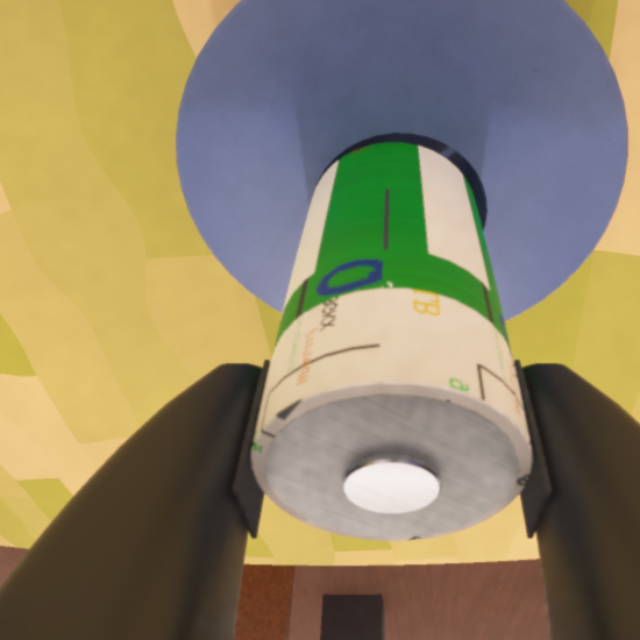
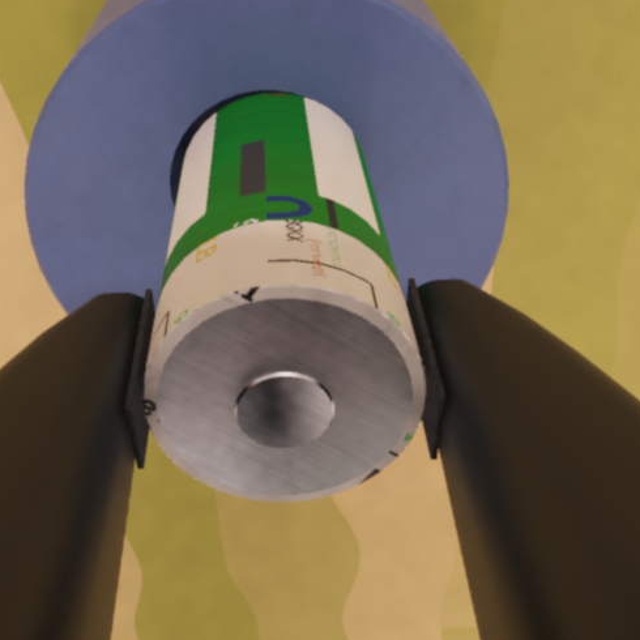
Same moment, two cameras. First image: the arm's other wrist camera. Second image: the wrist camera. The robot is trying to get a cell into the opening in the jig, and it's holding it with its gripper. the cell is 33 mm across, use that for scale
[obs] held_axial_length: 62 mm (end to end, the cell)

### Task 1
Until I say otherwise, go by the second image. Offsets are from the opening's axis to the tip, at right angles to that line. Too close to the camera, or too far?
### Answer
Too close.
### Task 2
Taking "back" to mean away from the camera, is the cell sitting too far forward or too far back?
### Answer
too far forward
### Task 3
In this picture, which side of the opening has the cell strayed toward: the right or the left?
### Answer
It has strayed toward the right.
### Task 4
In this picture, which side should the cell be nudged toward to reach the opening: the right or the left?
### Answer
It should be nudged toward the left.
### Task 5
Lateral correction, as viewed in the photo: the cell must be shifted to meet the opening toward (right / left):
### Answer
Left
